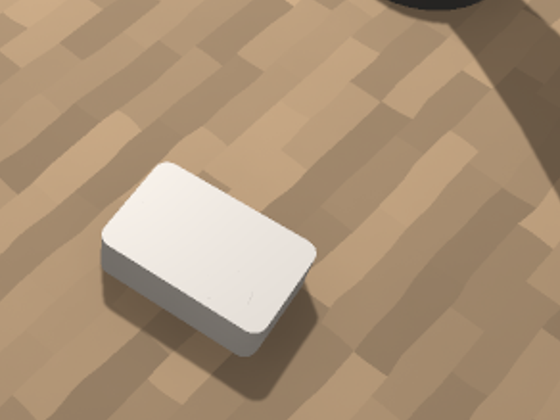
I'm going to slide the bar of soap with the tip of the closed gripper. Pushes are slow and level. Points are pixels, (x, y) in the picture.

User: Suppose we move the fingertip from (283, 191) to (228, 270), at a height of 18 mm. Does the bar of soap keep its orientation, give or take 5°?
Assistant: No.

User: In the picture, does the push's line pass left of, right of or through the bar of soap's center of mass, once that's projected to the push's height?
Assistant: Right of it

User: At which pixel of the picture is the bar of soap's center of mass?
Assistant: (204, 257)
